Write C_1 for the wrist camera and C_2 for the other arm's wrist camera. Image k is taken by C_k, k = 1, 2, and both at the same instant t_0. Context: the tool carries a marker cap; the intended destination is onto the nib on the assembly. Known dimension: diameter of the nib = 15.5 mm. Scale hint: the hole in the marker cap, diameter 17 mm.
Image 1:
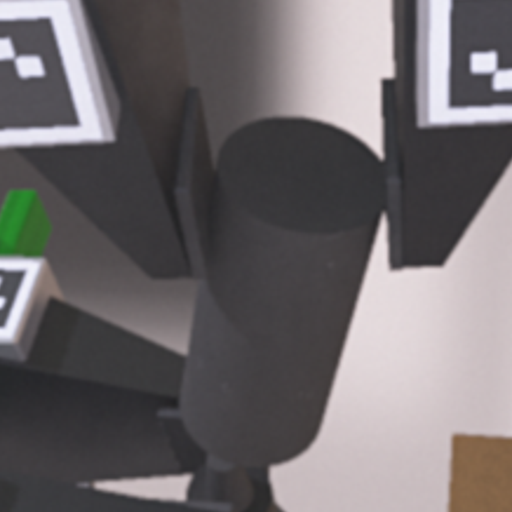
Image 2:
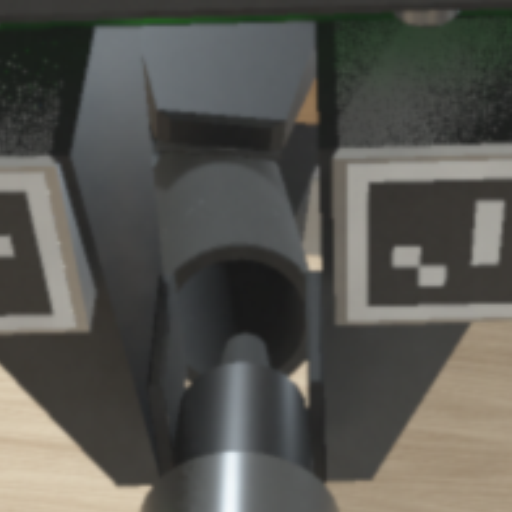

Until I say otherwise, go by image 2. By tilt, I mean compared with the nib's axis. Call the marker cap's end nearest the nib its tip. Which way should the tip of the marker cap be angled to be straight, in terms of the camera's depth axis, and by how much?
Away from the camera, 12°
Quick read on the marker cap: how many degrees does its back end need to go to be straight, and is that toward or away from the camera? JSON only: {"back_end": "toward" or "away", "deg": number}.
{"back_end": "toward", "deg": 12}
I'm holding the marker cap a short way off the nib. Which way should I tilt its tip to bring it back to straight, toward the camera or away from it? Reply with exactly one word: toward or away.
away
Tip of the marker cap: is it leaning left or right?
Right.
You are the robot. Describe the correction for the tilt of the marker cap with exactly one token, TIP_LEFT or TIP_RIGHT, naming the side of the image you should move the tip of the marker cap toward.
TIP_LEFT
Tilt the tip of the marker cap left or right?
Left
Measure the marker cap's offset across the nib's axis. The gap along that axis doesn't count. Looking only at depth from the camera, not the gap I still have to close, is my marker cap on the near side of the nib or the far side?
It's on the far side.
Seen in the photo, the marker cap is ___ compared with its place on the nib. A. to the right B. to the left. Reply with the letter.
B
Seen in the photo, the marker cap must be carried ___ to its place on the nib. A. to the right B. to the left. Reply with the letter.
A
